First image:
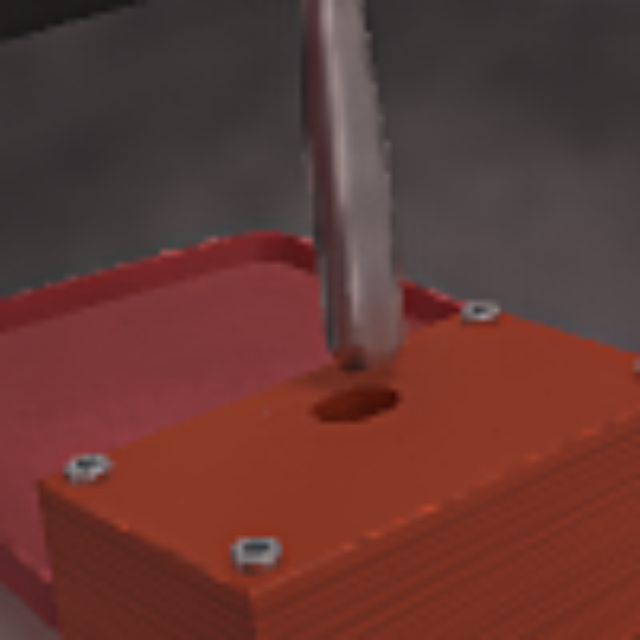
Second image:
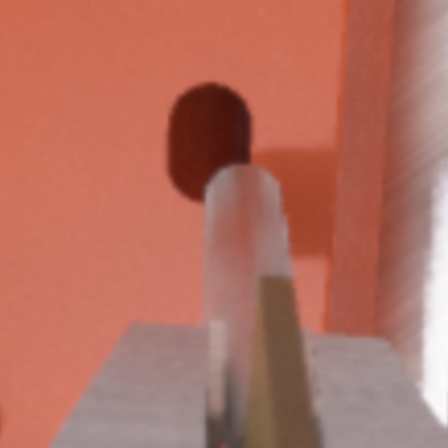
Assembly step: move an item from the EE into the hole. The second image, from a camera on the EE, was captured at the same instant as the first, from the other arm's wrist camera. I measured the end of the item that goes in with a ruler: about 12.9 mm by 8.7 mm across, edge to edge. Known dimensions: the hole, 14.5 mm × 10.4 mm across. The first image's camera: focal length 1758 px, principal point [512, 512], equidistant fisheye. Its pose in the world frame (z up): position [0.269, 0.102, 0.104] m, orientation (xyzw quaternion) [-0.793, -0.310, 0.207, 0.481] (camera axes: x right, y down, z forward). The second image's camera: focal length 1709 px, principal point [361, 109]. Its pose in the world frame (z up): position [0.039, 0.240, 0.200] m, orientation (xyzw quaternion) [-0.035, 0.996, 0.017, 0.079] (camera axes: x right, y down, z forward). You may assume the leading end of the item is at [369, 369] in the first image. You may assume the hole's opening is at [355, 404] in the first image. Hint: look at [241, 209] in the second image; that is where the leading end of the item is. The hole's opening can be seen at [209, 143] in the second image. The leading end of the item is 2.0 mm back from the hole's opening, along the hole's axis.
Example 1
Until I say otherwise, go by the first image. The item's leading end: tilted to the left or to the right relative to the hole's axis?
Right
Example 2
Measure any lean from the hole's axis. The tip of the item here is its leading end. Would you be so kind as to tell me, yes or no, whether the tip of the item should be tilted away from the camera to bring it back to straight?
Yes
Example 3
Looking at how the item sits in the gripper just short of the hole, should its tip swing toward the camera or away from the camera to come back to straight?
Its tip should swing 17° away from the camera.
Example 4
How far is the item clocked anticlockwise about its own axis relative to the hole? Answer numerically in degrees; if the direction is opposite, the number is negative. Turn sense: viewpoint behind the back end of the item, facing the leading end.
-2
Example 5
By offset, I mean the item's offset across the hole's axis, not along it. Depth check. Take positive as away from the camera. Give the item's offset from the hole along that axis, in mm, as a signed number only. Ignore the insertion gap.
+8.4
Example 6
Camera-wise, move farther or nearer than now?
Nearer
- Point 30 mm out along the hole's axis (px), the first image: [341, 207]
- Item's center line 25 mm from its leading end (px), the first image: [351, 203]
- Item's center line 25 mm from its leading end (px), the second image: [245, 271]
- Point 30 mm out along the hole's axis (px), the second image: [135, 157]
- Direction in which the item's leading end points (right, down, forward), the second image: [-0.08, -0.20, 0.98]
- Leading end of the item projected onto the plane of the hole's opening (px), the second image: [245, 208]
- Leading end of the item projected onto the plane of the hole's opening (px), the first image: [370, 381]
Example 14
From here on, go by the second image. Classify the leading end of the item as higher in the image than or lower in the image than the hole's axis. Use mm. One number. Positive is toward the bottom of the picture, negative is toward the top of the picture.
7.6
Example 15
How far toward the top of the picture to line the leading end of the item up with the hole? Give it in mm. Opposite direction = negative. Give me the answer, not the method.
7.6
